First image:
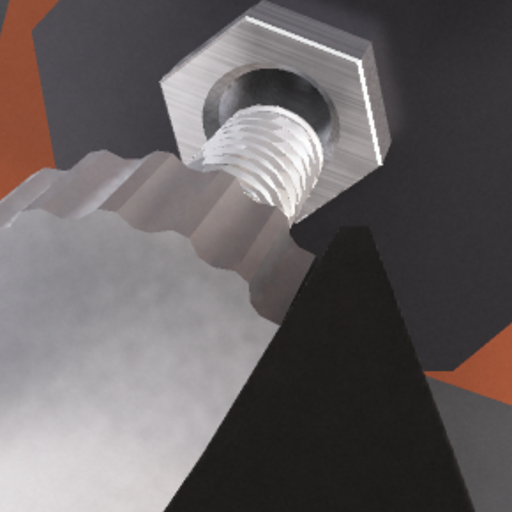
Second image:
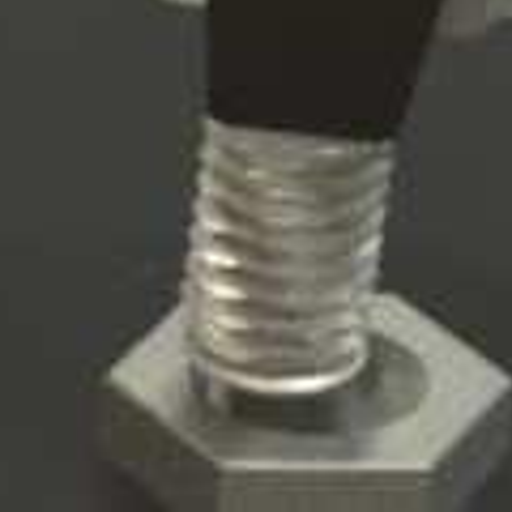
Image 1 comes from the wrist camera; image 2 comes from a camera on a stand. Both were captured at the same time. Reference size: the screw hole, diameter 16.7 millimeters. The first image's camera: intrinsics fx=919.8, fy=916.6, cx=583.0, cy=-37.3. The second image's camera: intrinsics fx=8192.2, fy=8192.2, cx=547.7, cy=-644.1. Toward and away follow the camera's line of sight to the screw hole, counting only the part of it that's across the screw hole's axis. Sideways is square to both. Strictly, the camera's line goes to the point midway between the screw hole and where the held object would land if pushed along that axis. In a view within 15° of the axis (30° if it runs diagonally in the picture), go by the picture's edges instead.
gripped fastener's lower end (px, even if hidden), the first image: (270,153)
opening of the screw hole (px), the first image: (271,124)
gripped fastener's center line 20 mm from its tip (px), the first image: (217,225)
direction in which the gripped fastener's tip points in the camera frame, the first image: [0.00, -0.25, 0.97]
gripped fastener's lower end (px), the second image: (270,350)
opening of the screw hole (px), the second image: (309,375)
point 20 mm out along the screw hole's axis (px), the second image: (326,159)
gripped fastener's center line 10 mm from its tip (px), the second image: (285,243)
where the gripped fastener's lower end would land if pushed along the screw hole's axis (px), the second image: (268,374)
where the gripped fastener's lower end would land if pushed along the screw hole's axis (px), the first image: (275,145)
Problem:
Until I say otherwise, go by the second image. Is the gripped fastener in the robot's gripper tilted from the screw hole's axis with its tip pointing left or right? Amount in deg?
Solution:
3° left
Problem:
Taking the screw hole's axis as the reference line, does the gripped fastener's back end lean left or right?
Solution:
right
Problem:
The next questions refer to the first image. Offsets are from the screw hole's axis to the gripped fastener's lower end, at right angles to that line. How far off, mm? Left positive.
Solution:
-2.2 mm
